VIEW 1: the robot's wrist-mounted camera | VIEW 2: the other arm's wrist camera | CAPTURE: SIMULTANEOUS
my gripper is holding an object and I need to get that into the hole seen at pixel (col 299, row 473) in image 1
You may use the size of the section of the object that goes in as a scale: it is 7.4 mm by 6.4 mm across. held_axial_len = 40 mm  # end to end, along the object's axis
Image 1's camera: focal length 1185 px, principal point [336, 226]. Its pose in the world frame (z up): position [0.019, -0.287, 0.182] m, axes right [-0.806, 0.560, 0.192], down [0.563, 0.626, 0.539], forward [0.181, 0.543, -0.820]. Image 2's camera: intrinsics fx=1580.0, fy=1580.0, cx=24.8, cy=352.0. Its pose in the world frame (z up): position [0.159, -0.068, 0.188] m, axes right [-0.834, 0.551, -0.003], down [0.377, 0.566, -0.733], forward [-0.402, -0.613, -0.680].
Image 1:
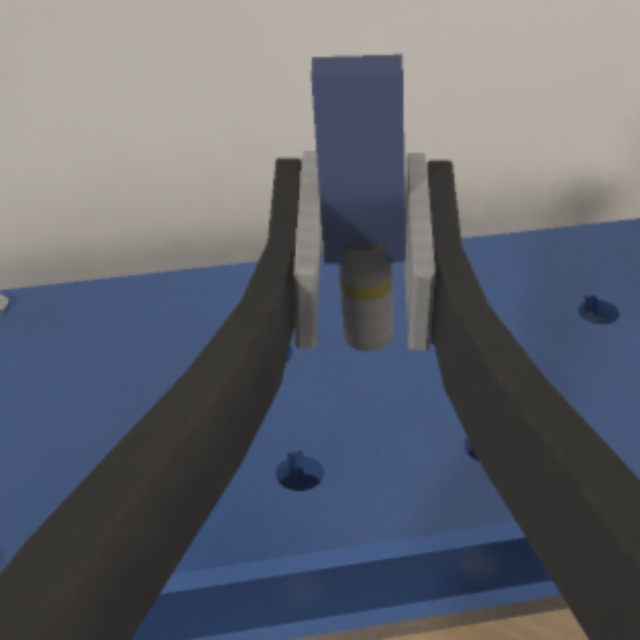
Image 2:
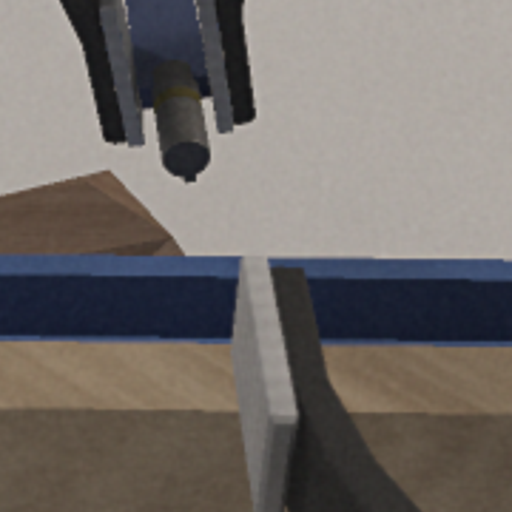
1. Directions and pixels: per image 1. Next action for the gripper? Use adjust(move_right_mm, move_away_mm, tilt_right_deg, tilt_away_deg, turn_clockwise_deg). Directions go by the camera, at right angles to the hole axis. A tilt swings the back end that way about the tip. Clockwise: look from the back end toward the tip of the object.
adjust(-9.3, 5.1, 3, 6, -12)
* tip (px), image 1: [368, 334]
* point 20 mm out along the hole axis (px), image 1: [297, 366]
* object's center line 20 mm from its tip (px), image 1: [363, 210]
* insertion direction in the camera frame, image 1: [0.00, 0.84, 0.55]
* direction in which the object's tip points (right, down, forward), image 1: [0.05, 0.78, 0.63]
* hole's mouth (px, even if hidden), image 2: [126, 352]
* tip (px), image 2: [186, 159]
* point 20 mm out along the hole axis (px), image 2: [122, 245]
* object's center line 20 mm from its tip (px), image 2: [170, 63]
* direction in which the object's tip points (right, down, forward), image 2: [0.04, 0.74, -0.67]
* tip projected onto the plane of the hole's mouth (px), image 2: [200, 310]
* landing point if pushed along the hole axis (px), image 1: [365, 499]
